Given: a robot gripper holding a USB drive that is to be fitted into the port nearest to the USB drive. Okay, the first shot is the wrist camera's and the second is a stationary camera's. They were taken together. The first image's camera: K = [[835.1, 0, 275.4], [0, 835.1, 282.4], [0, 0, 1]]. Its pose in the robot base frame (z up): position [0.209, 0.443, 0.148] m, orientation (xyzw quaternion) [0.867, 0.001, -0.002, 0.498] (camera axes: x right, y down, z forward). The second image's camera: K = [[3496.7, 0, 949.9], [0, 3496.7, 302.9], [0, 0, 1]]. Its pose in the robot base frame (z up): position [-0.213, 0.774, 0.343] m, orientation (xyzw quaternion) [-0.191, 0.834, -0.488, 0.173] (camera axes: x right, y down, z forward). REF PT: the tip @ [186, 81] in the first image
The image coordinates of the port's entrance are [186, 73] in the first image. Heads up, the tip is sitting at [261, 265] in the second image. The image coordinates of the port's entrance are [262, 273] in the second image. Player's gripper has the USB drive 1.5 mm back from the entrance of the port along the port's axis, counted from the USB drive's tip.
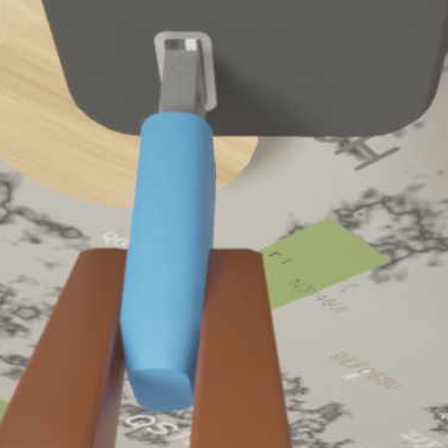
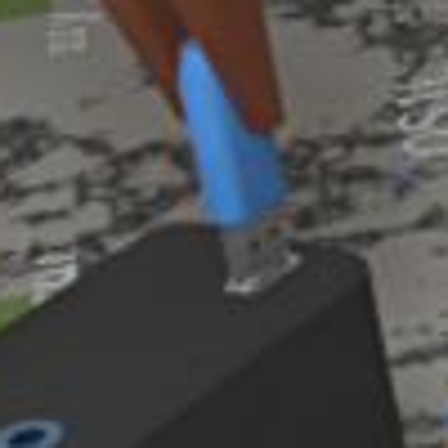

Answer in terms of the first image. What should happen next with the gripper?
It's lined up and straight, so slide it straight in.
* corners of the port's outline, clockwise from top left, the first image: [163, 38], [201, 38], [208, 104], [173, 104]
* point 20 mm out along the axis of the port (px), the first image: [177, 191]
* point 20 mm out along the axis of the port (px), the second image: [241, 174]
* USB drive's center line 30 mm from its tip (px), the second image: [228, 115]
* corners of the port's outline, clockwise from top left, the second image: [230, 286], [273, 256], [295, 260], [251, 290]
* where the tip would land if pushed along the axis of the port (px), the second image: [262, 273]
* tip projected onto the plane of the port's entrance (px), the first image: [186, 73]

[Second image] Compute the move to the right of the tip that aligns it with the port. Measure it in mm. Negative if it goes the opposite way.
0

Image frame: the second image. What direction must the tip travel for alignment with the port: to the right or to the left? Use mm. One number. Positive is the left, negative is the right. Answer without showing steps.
0
